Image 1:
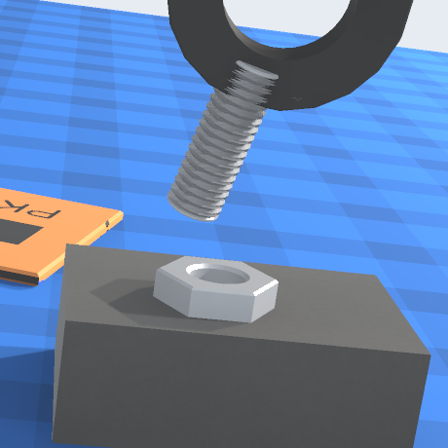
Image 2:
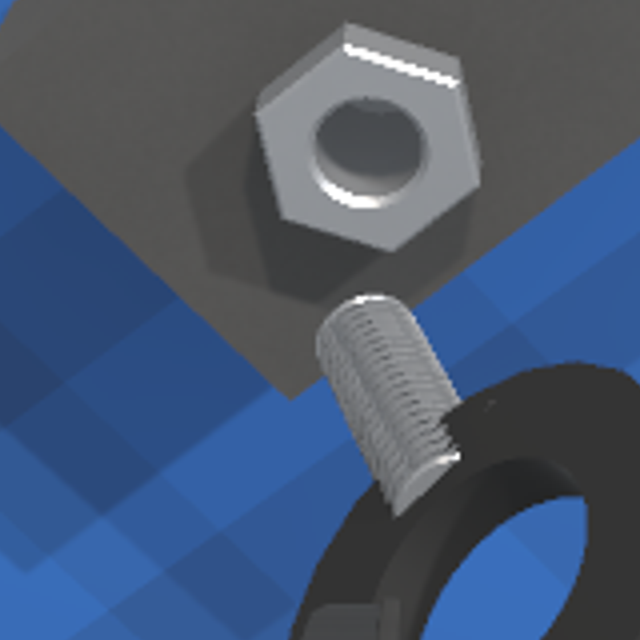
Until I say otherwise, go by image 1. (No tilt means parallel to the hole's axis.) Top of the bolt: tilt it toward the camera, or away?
Away
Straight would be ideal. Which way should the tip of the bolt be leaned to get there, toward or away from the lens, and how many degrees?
Toward the lens, 9°
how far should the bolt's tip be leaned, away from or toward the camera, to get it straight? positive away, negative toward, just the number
-9°
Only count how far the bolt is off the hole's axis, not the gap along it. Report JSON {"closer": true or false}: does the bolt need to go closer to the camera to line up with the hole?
{"closer": false}
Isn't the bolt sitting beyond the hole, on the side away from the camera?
No
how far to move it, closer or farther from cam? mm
farther, 8.3 mm
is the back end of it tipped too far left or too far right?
right
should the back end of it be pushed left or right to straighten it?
left
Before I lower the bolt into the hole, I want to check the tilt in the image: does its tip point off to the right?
No
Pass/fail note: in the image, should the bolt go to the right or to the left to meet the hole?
To the right
